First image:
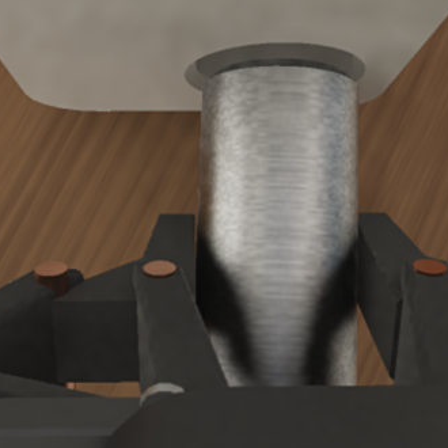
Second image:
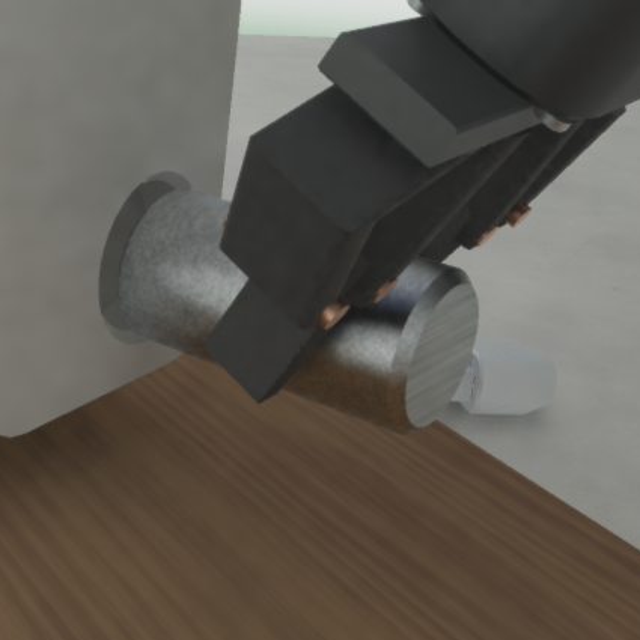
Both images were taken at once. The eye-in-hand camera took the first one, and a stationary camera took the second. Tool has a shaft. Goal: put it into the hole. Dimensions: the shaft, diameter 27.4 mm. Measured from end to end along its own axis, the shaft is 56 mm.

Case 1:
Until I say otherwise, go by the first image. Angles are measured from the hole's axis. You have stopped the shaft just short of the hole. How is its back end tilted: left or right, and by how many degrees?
Left, 2.6°
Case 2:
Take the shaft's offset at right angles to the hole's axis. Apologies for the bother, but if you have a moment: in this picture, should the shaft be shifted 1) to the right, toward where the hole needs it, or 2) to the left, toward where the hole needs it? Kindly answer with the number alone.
2
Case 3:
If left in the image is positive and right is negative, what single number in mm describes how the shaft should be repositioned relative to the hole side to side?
+1.1 mm
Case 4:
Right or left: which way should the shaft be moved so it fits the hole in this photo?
left
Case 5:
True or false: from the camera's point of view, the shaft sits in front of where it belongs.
False
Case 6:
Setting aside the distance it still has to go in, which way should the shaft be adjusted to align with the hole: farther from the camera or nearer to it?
Nearer
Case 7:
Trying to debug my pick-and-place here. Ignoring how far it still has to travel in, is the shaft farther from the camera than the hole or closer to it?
Farther
